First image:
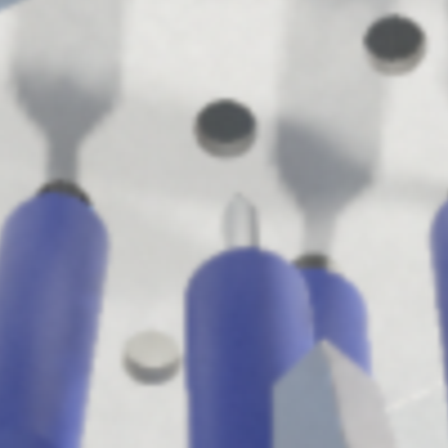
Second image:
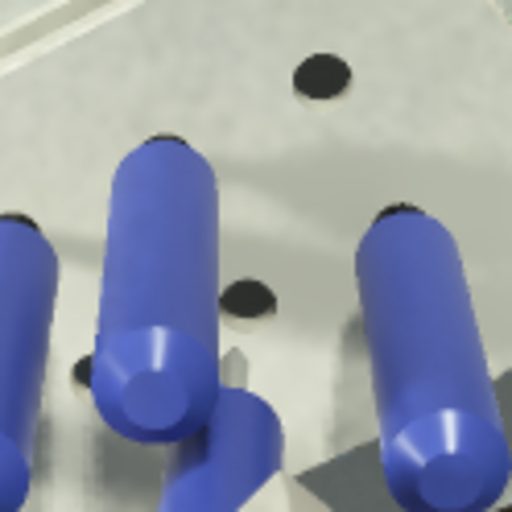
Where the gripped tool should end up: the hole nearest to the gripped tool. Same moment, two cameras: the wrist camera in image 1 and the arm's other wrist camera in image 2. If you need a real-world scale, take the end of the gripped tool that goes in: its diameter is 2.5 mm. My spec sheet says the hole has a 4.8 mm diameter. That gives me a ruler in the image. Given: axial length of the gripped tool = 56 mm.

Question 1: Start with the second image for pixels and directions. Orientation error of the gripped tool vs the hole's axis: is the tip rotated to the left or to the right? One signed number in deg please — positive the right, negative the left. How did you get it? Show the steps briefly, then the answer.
Tip at (235,348)
20 mm back along its center line: (225,455)
If it were straight, that would be at (237,462)
The difference has a component of 12.2 px to the left
At about 14.24 px/mm, that's 12.2 / 14.24 = 0.9 mm
Its tail end leans asin(0.9 / 20) = 3° that way, so its tip points to the right
Answer: +3
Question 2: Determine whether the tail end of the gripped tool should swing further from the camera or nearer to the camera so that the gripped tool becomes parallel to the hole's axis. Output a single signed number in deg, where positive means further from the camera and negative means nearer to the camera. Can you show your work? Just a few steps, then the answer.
If it were straight, the gripped tool would be seen about 24° from end-on
It's seen about 22° from end-on
Its tail end leans 24 - 22 = 2° nearer to the camera, so its tip points further from the camera
Answer: +2
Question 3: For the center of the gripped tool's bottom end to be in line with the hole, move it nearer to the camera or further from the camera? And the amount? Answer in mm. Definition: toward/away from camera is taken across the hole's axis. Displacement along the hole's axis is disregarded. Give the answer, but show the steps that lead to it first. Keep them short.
The second image: tip at (235,348), hole at (247,306)
The first image: tip at (238,194), hole at (225,129)
Let g be the gap along the axis, d the offset away from the second image's camera, and s the offset to the right in the second image
s ≈ -1.1 mm
In the second image it looks 3.2 mm out along the axis: 0.38 g + 0.92 d + 0.01 s = 3.2
In the first image it looks 4.6 mm out along the axis: 0.36 g - 0.93 d + 0.08 s = 4.6
Solving: g = 10.7 mm, d = -0.9 mm
Answer: Further, 0.9 mm
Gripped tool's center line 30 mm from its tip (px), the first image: (252,396)
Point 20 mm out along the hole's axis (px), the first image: (219,237)
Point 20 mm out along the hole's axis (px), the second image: (251,410)
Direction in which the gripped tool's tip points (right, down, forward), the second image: [0.03, -0.43, 0.90]
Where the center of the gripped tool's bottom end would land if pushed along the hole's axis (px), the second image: (233,296)
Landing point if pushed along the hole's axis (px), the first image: (240,140)
